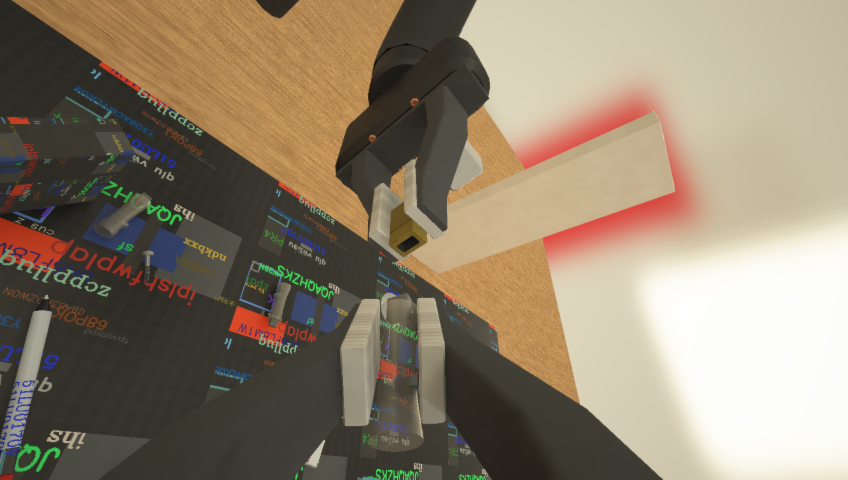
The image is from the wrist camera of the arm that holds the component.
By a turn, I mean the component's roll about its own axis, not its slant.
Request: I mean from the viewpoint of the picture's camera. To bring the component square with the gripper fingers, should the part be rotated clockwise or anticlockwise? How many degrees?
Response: 23° clockwise
